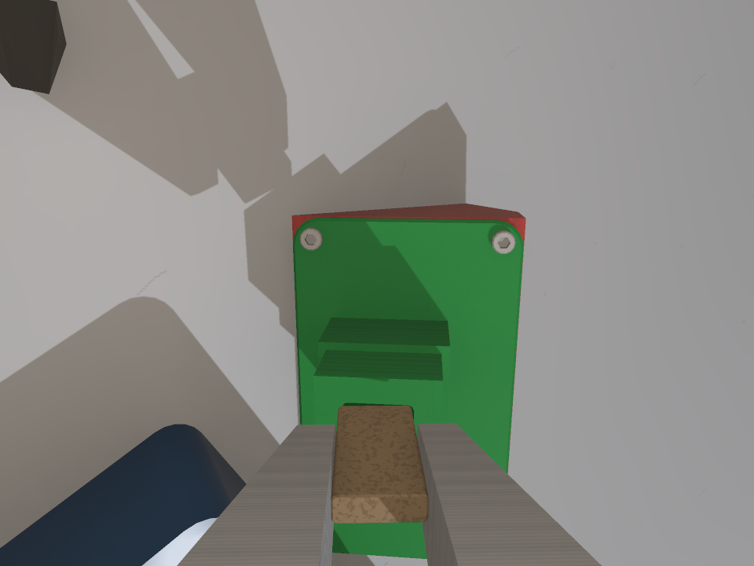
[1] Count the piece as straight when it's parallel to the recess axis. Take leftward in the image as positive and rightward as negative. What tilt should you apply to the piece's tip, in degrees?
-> -7°

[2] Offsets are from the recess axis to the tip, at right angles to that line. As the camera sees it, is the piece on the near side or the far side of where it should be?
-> the near side
